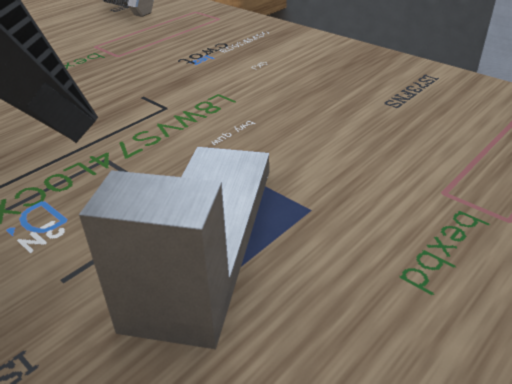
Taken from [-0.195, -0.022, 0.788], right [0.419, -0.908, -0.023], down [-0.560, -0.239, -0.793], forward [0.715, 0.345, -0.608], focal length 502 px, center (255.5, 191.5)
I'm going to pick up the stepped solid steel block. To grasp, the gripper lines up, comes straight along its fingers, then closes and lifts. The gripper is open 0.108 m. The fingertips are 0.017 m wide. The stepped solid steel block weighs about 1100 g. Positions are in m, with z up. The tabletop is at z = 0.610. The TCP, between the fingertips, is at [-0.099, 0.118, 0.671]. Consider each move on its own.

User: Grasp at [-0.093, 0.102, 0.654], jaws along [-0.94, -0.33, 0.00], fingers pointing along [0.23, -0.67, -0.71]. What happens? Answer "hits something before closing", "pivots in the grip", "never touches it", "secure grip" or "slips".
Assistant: never touches it

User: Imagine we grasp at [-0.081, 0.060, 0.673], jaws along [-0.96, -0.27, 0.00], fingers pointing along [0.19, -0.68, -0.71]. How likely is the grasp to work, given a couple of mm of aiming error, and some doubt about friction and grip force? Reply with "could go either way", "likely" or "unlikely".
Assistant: could go either way

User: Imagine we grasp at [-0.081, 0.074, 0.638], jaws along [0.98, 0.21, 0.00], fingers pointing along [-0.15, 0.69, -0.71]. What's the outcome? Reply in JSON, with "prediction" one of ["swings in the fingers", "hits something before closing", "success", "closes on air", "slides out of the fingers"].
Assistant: {"prediction": "success"}
